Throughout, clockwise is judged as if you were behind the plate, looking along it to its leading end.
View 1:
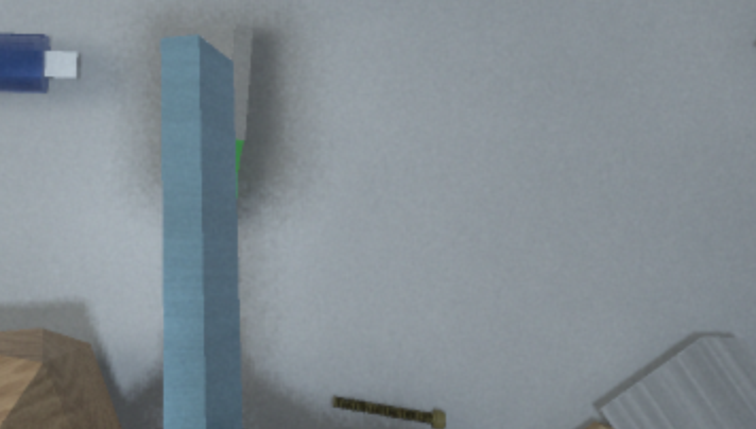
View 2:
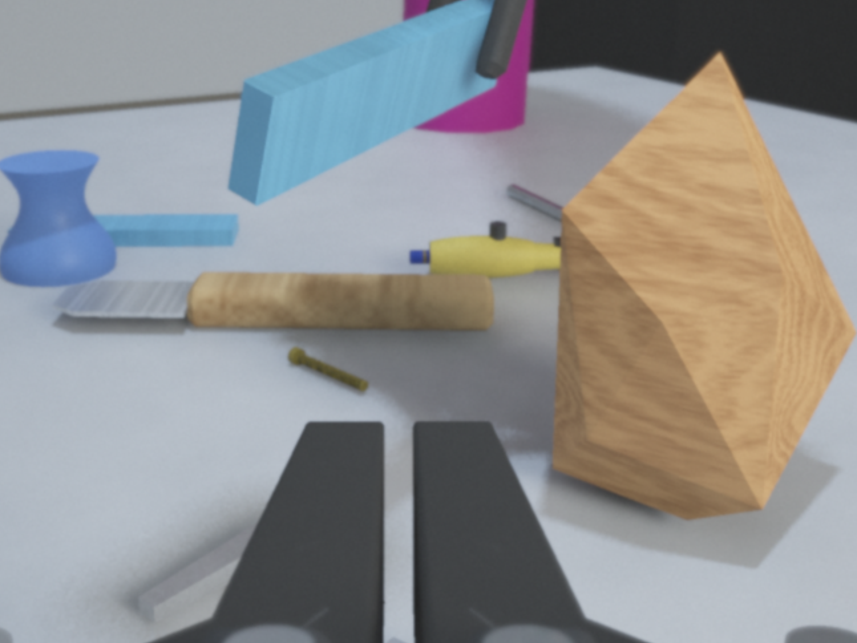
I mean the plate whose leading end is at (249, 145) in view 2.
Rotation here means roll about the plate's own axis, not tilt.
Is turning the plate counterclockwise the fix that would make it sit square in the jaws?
no
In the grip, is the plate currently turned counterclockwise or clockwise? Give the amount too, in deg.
17.8° counterclockwise
